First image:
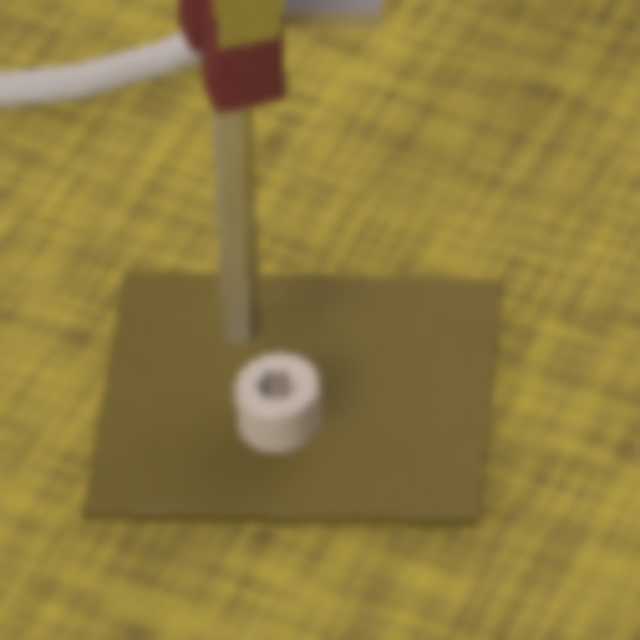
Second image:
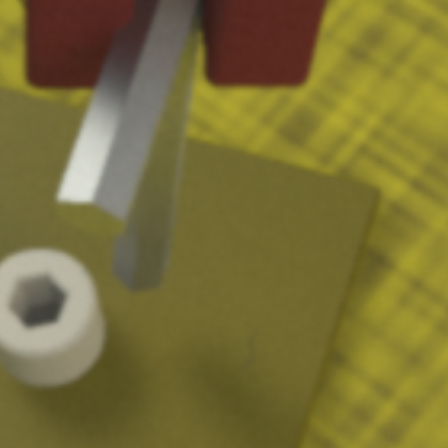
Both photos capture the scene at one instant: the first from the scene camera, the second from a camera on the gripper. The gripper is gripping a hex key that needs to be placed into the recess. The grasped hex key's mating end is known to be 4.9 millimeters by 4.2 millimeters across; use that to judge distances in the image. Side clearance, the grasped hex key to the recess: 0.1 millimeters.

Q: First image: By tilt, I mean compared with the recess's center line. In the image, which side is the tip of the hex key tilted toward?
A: Left
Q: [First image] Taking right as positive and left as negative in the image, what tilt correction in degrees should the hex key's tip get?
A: 2°
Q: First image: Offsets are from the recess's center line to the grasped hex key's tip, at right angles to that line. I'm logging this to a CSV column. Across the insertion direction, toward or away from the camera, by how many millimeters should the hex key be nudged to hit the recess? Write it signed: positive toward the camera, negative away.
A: 8
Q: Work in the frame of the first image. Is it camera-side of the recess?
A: No.
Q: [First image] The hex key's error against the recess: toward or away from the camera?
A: Away
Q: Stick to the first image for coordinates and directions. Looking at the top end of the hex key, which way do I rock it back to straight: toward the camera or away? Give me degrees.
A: Toward the camera, 8°
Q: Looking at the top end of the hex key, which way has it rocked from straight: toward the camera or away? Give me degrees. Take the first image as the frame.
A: Away from the camera, 8°
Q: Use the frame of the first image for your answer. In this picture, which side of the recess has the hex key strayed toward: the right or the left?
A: It has strayed toward the left.
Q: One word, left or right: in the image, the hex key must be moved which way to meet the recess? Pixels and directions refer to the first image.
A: right
